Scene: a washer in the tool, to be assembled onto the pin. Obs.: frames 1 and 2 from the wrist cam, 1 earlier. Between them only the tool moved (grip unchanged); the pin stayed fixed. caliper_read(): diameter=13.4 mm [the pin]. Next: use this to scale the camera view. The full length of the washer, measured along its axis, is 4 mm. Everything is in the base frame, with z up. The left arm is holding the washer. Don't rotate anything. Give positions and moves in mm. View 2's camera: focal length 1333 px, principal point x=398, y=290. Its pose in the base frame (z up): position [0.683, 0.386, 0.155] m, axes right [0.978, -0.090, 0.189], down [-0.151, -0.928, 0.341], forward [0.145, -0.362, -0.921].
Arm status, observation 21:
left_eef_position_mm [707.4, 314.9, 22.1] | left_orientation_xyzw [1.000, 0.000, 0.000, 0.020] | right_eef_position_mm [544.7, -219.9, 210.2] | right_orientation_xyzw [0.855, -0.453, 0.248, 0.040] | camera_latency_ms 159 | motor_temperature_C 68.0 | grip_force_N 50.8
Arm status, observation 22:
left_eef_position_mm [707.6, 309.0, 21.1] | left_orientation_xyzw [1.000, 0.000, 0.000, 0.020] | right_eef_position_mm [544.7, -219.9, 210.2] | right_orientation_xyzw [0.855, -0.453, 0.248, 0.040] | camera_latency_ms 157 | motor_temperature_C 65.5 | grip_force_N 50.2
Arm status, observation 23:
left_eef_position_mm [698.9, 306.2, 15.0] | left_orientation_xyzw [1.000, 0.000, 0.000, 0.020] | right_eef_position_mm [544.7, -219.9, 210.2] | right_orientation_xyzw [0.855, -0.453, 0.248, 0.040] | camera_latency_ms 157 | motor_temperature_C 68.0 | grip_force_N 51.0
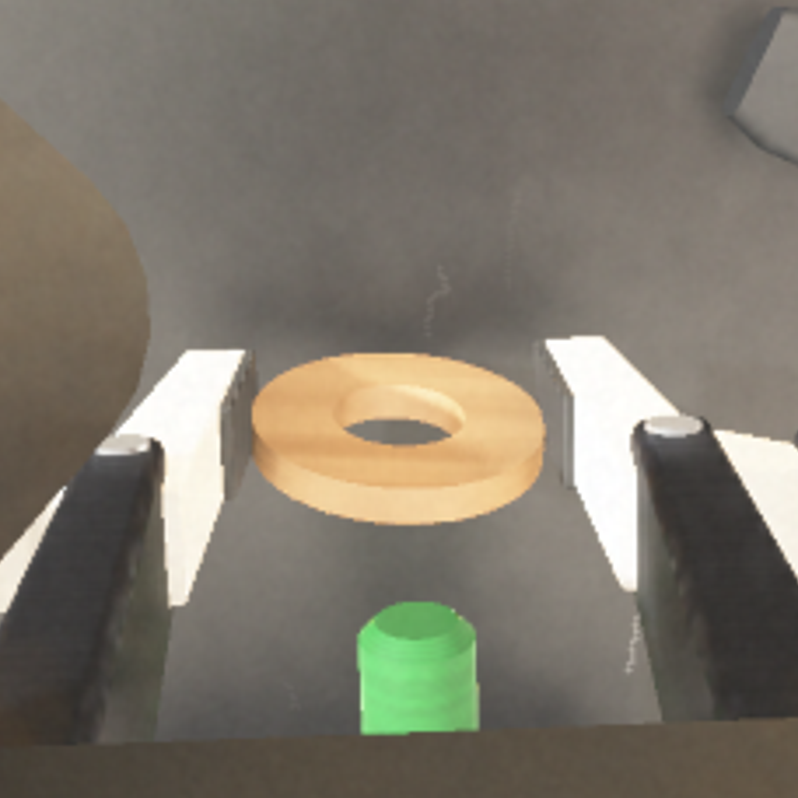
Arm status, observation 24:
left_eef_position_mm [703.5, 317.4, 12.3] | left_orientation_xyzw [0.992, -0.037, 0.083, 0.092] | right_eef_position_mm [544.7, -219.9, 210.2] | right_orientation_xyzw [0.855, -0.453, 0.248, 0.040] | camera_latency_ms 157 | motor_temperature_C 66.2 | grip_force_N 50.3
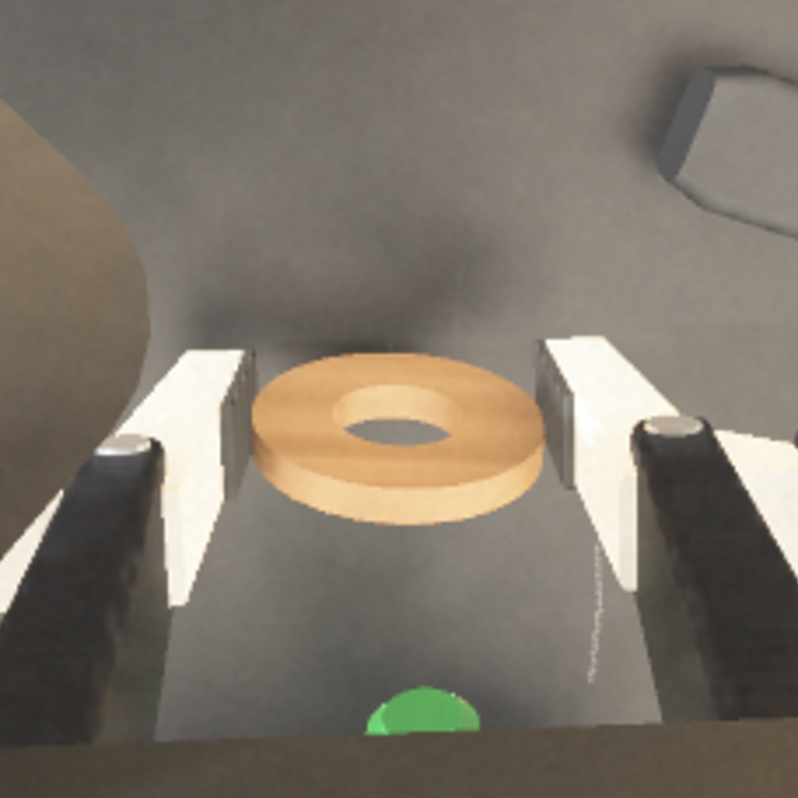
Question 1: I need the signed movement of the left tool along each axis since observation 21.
[-3.9, 2.5, -9.8]
